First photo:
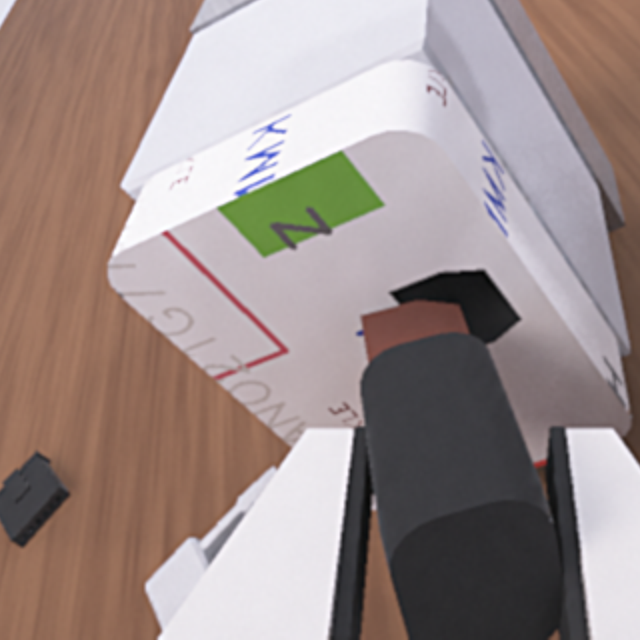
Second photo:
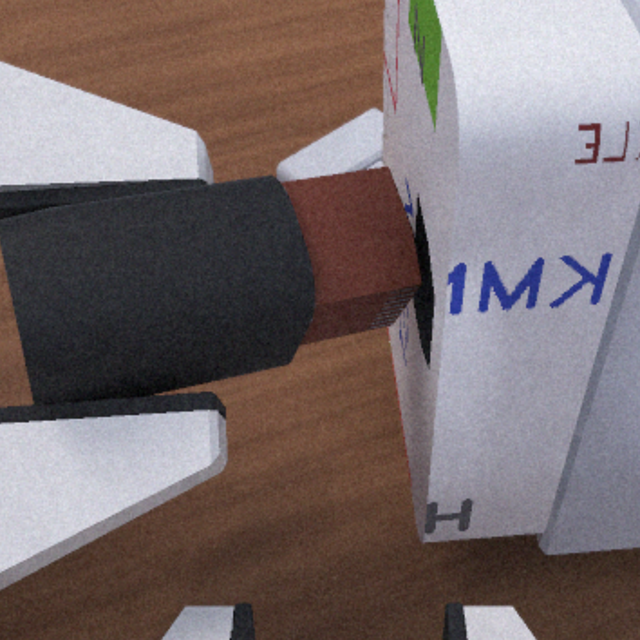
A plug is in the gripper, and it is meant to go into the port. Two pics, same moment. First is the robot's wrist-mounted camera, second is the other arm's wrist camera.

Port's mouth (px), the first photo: (460, 311)
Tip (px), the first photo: (419, 349)
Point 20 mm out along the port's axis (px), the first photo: (460, 420)
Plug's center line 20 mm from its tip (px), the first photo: (441, 433)
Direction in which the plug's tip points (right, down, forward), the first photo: [-0.19, -0.37, 0.91]
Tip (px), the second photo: (389, 253)
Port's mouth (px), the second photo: (422, 289)
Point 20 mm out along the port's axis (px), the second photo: (257, 300)
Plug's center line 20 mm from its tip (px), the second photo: (239, 281)
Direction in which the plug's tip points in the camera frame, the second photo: [0.92, -0.19, 0.34]
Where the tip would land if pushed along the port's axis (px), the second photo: (413, 251)
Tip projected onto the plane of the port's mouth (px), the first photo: (419, 333)

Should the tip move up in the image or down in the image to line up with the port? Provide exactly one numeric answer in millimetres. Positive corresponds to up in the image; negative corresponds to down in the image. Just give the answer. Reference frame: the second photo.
-4.7

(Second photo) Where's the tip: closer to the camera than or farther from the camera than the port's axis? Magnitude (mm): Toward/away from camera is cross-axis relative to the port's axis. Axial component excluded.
6.8 mm farther

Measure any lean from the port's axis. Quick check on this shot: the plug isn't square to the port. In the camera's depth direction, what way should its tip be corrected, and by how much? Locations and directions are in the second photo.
Toward the camera, 18°

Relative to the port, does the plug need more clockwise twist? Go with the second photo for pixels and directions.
No.

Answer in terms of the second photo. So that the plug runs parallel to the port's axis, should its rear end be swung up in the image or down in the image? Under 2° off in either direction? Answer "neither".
Up

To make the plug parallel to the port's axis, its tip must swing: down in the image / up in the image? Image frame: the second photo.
Down

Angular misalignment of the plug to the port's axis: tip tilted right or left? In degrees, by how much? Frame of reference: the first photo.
11° left

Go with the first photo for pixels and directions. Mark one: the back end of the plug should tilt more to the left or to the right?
left

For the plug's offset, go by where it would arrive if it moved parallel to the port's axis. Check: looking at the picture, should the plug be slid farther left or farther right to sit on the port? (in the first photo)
Farther right

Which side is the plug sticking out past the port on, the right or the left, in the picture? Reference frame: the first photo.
left
